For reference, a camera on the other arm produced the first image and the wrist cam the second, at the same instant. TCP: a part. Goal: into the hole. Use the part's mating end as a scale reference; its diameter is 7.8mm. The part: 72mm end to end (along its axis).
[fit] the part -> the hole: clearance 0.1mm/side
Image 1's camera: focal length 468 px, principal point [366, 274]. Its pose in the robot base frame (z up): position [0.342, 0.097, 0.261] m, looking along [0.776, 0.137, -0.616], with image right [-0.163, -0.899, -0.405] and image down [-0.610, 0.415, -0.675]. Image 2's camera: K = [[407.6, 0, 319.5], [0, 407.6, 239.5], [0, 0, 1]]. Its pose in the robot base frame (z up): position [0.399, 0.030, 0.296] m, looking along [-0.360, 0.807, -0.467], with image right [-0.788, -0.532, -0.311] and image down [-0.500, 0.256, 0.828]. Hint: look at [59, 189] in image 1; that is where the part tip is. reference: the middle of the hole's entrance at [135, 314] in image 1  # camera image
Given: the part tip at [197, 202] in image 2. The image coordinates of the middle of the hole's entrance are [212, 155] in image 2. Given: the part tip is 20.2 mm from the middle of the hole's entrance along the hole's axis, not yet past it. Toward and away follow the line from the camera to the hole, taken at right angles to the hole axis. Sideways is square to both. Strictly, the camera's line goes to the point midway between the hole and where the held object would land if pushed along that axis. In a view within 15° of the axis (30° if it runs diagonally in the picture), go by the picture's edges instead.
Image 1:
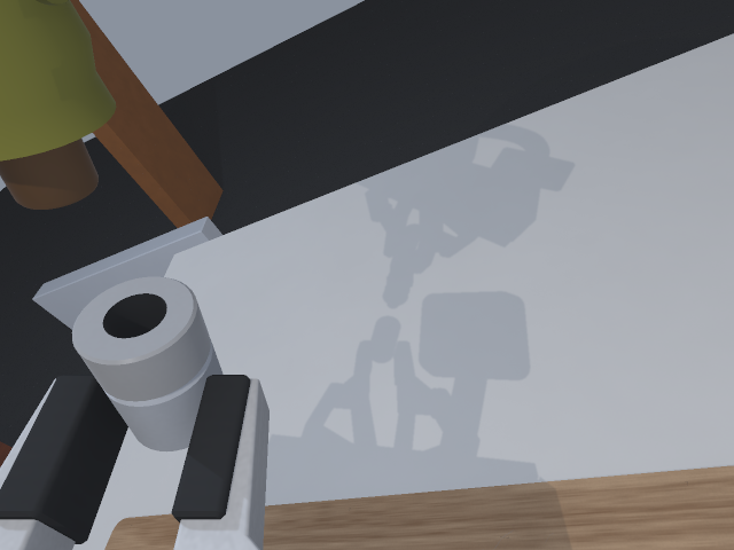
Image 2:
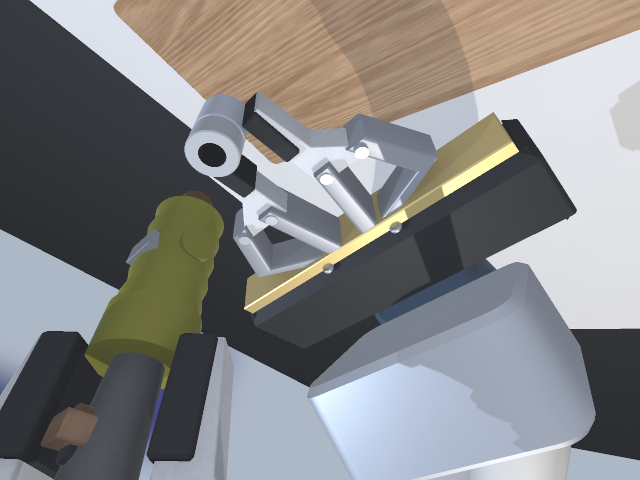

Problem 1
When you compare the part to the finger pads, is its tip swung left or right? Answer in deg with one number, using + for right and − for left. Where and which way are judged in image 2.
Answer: 0
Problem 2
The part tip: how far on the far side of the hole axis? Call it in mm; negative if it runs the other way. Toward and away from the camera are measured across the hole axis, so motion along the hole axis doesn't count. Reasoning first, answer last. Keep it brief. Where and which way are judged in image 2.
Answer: Image 2: tip at [197, 202], hole at [212, 155]
Image 1: tip at [59, 189], hole at [135, 314]
Let g be the gap along the axis, d the offset away from image 2's camera, and s the offset to the right in image 2
s ≈ 0.5 mm
In image 2 it looks 12.5 mm out along the axis: 0.58 g + 0.82 d = 12.5
In image 1 it looks -1.1 mm across the axis (right is positive): -0.96 d - 0.27 s = -1.1
Solving: g = 20.1 mm, d = 1.0 mm
Final answer: 1.0
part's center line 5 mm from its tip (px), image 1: [35, 144]
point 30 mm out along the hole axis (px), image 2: [186, 225]
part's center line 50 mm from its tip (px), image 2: [129, 392]
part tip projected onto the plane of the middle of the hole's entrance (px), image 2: [212, 158]
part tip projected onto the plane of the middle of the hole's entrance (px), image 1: [127, 319]
